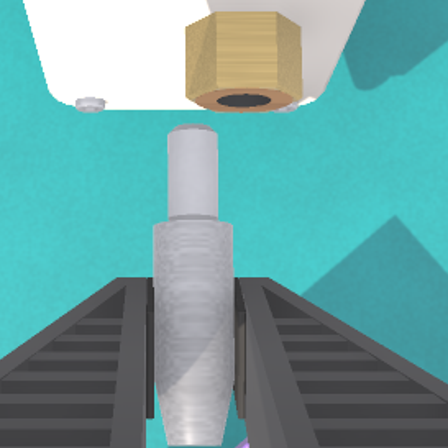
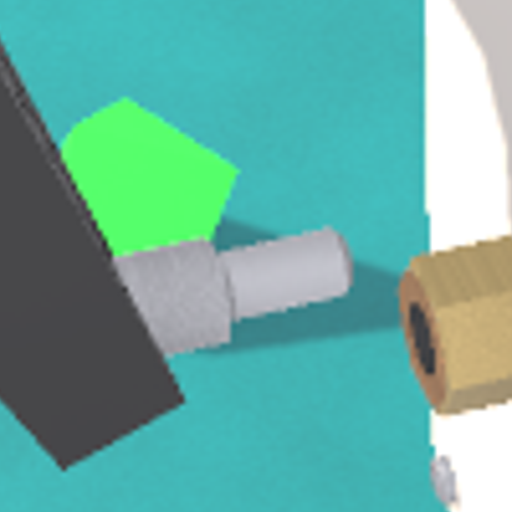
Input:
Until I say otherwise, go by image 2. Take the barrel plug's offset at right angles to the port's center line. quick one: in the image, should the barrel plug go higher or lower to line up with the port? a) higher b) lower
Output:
b
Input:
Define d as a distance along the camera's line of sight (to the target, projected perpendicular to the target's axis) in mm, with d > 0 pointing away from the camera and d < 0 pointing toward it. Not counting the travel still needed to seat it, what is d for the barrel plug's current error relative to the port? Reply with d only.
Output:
1.3
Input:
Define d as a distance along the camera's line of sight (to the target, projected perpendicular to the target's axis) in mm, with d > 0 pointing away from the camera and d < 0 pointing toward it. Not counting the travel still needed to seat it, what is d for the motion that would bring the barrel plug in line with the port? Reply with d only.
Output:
-1.3
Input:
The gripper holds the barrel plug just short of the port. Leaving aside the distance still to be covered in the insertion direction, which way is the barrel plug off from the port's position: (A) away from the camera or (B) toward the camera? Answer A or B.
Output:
A
